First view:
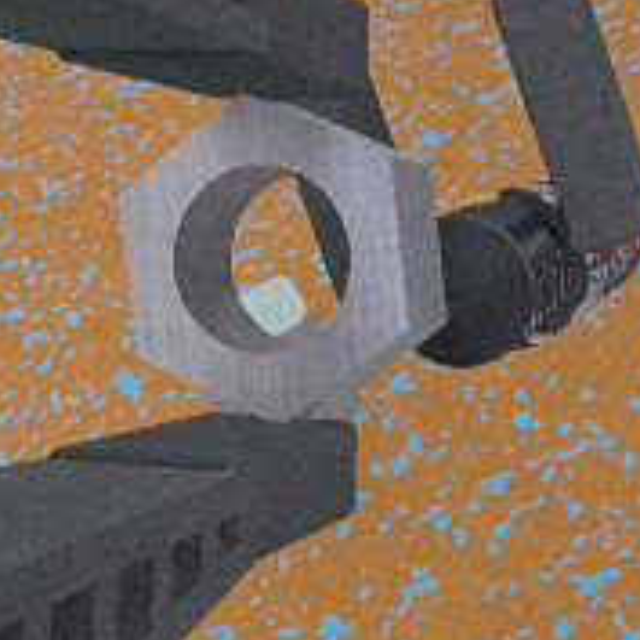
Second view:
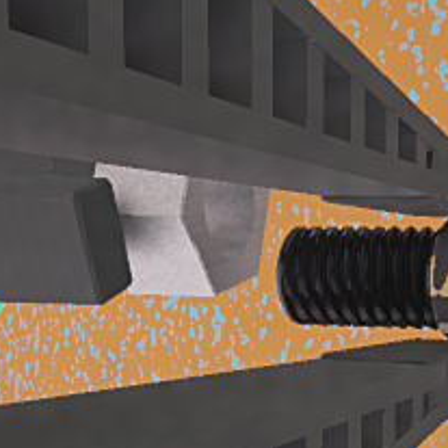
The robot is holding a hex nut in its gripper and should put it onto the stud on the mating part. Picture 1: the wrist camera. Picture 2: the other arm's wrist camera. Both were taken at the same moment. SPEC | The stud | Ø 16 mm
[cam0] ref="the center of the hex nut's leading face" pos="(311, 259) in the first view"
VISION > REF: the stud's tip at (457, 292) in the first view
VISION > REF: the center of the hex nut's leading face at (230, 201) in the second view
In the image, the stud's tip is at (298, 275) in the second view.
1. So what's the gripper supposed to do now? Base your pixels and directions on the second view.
Swing the hex nut's back end 5° away from the camera, pivoting on its leading end. Move the hex nut 11.1 mm down in the image and 7.3 mm away from the camera. Then push it straight on.

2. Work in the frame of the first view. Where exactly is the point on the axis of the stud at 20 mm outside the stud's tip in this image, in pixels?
(408, 314)

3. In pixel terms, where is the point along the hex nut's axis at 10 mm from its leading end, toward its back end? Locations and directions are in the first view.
(274, 259)

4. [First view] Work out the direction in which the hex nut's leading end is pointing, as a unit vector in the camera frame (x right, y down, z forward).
[0.27, -0.06, 0.96]

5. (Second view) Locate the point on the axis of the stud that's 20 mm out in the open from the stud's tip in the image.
(183, 273)

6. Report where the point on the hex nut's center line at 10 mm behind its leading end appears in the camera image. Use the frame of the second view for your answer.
(167, 200)

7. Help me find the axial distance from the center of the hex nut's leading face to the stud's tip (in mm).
7.1 mm

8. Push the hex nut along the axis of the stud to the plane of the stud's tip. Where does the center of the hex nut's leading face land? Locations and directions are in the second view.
(274, 201)

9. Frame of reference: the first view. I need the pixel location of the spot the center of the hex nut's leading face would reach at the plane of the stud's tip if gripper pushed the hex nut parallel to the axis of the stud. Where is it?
(333, 254)
